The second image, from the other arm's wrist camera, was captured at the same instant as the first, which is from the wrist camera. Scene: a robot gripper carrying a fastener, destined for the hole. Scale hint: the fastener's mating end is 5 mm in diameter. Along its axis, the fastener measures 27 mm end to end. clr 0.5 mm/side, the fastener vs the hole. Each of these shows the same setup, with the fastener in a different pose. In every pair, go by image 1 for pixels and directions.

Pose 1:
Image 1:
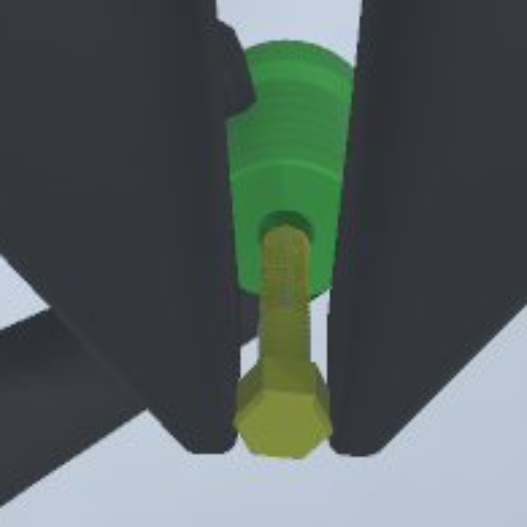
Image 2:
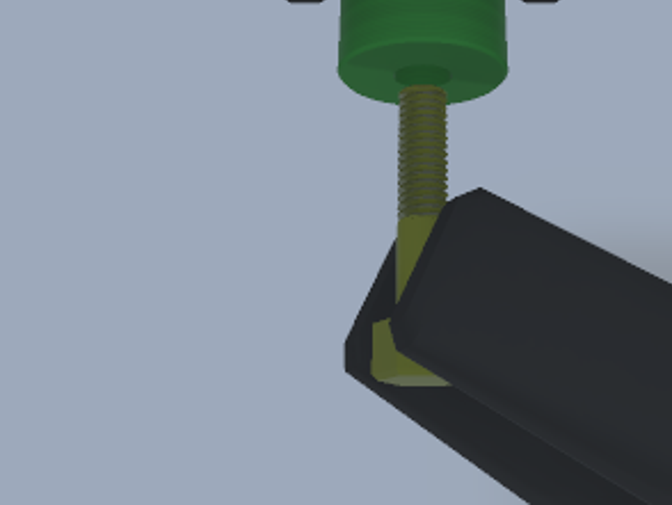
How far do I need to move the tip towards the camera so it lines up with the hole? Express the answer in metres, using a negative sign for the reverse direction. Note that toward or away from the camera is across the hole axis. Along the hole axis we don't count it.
0.0000
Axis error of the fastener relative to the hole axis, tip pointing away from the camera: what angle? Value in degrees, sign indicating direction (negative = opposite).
0
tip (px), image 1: (285, 244)
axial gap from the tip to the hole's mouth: 0.0018 m

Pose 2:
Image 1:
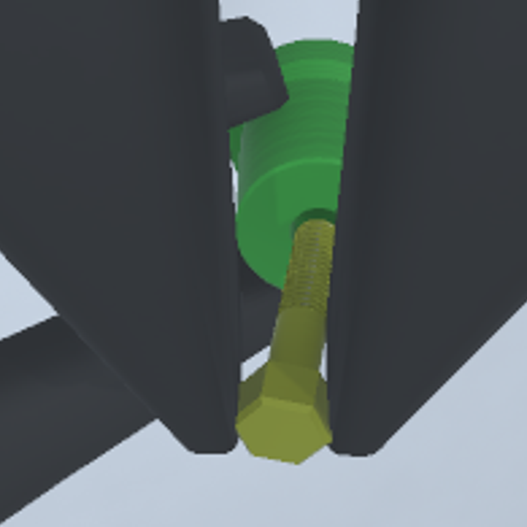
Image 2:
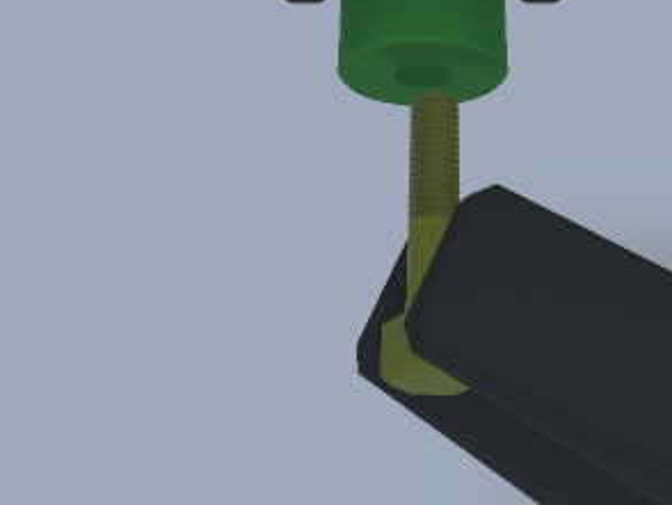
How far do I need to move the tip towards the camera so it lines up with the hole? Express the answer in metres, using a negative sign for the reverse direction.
-0.0013
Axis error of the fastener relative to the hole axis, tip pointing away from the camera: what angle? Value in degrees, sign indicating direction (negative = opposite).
-4
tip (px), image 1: (319, 237)
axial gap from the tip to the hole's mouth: 0.0028 m

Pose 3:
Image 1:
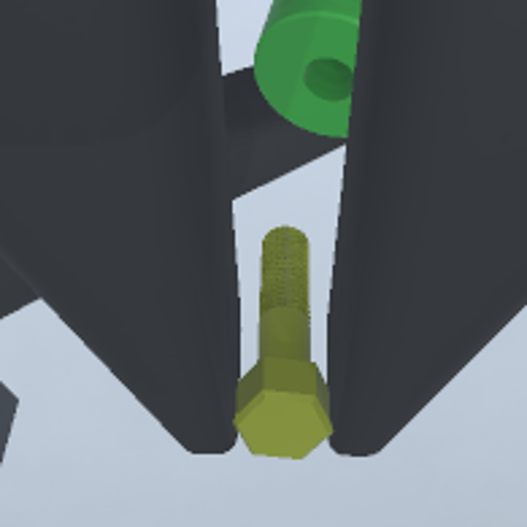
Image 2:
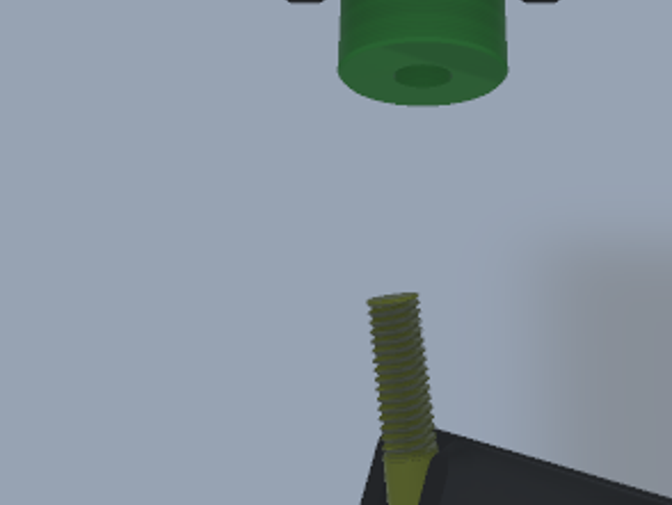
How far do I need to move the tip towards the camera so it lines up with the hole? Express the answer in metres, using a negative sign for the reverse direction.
+0.0029
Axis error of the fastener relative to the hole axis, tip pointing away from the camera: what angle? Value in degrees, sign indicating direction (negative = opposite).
+15
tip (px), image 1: (285, 244)
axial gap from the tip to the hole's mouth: 0.0219 m

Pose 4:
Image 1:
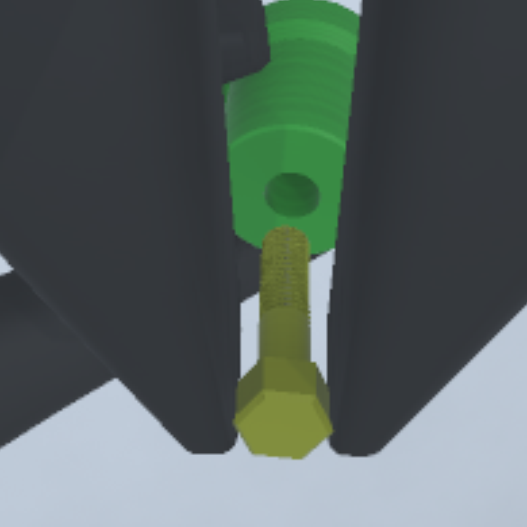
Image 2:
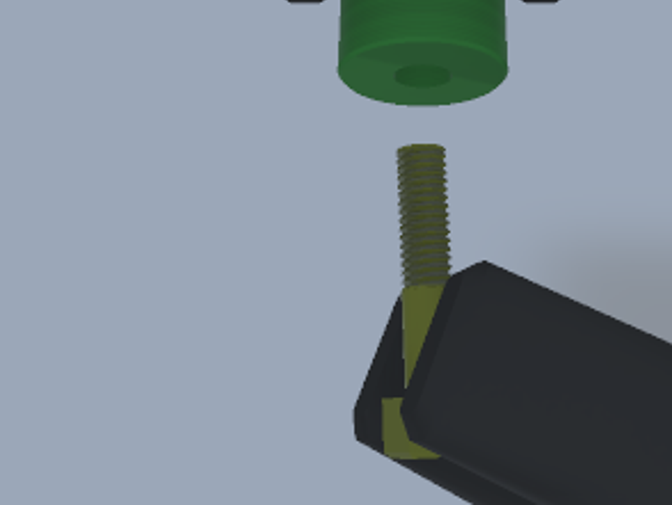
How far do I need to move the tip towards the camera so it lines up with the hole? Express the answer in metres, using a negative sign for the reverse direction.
+0.0003
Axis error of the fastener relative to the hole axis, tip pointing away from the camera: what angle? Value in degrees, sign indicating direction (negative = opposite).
+5
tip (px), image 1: (285, 244)
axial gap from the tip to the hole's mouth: 0.0078 m

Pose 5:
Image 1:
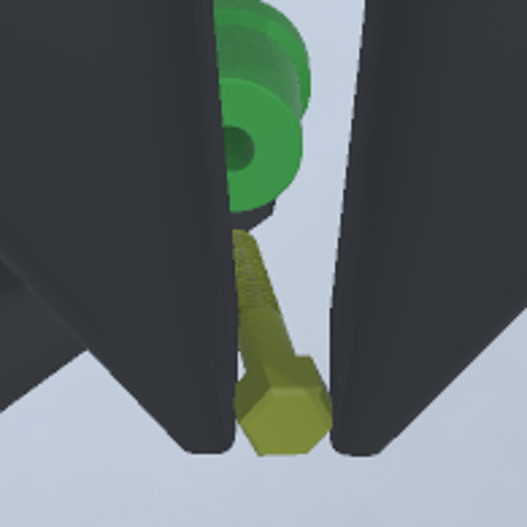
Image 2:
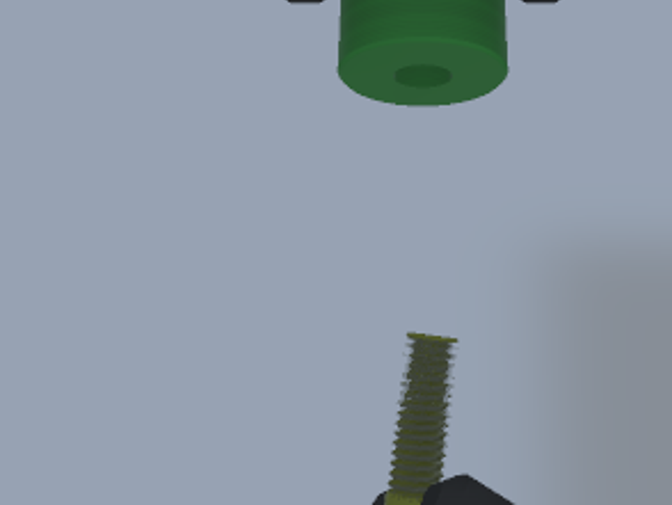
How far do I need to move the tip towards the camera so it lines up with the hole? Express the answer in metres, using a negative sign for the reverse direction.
-0.0014
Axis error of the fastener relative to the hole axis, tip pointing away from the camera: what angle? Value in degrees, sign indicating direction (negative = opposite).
-3
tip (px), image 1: (234, 249)
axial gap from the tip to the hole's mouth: 0.0248 m
